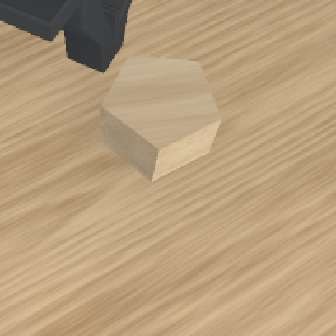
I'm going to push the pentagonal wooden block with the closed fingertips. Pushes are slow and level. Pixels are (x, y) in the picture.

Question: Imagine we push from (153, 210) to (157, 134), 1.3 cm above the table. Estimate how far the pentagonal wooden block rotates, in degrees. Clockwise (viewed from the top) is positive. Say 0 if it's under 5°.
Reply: 0

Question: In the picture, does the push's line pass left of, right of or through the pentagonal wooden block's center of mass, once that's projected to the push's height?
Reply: Through it

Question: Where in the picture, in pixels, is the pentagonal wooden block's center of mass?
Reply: (158, 114)
